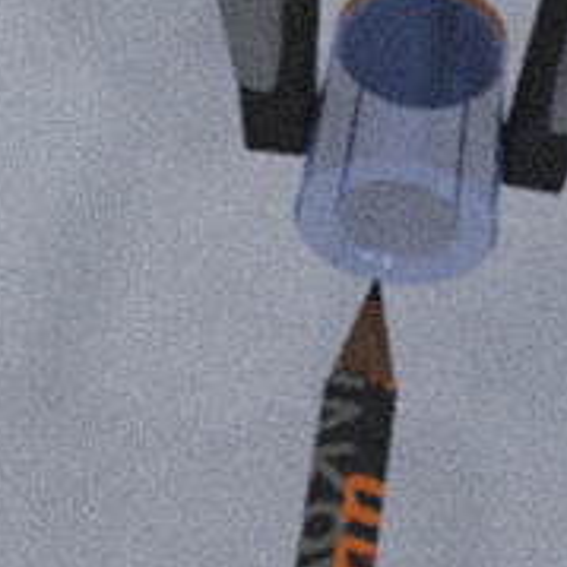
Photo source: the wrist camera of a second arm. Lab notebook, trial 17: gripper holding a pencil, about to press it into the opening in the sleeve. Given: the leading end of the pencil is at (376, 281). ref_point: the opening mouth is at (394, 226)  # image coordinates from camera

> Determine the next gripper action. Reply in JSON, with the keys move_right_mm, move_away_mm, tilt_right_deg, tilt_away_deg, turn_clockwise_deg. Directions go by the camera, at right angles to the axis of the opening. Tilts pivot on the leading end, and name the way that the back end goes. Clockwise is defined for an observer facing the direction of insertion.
{"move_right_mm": 1.1, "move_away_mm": 2.6, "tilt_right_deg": 0, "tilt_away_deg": 0, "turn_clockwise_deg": 0}

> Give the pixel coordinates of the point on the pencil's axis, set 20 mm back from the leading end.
(353, 440)

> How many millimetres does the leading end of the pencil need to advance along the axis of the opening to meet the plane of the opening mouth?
10.2 mm

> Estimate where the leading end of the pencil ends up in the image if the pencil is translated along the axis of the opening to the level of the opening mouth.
(387, 212)
